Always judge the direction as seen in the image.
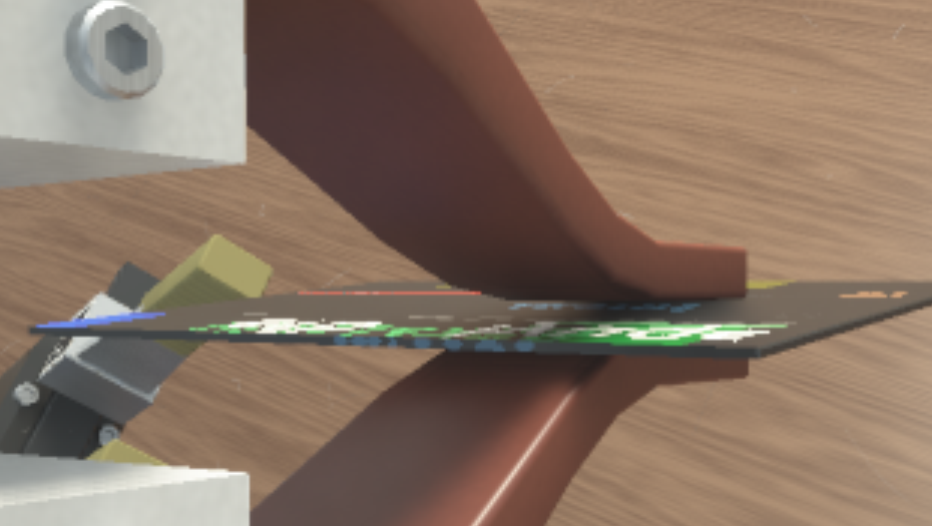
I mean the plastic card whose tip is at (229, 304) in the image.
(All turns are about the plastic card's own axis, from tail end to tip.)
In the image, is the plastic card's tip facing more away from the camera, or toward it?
Away

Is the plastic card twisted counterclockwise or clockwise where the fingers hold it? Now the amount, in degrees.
6° counterclockwise
